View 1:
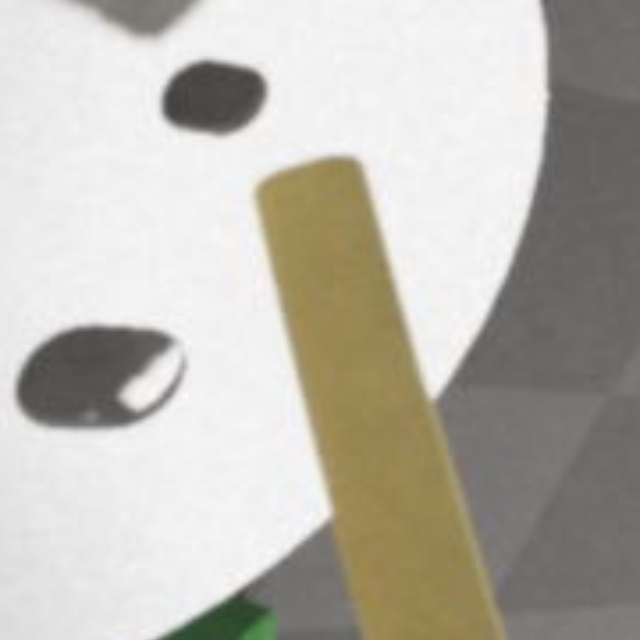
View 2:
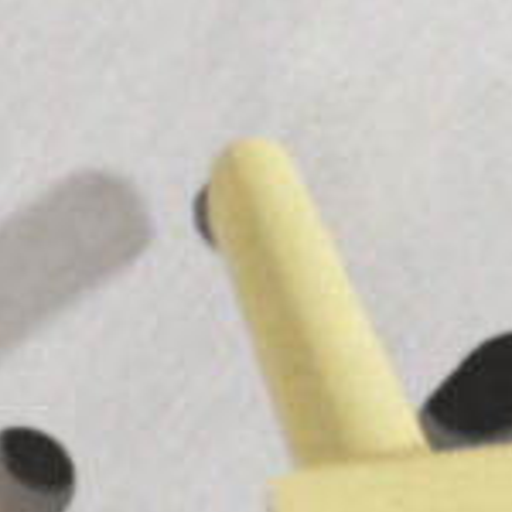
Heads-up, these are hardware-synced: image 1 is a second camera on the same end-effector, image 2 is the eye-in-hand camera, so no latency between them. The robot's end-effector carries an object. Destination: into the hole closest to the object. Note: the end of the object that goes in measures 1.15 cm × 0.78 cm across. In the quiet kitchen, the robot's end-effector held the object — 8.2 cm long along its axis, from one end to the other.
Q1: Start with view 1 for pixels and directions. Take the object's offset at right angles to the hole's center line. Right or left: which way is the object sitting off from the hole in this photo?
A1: right

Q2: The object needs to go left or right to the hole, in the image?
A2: Left

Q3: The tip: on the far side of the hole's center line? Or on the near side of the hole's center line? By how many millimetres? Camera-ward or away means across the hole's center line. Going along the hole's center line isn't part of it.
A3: far side, 4 mm

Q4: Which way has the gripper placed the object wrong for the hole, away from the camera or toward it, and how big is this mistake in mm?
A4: Away from the camera, 4 mm.

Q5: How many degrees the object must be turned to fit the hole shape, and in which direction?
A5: 40.9° clockwise

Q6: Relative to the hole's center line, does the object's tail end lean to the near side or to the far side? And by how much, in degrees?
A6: far side, 12.9 deg

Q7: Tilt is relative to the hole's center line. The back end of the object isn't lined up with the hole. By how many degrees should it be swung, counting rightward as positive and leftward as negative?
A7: +17.8°

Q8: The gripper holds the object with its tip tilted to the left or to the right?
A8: The tip is tilted to the right.
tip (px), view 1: (309, 182)
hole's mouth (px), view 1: (214, 98)
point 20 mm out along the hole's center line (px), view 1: (287, 202)
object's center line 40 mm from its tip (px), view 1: (410, 558)
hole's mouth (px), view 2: (241, 203)
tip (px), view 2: (250, 193)
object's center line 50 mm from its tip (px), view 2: (371, 496)
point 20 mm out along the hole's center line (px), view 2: (210, 240)
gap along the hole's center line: 15 mm
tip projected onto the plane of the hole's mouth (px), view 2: (270, 170)
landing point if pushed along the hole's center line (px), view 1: (252, 105)

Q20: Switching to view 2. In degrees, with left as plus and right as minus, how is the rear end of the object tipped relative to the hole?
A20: -15.6°

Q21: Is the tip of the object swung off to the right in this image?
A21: No.
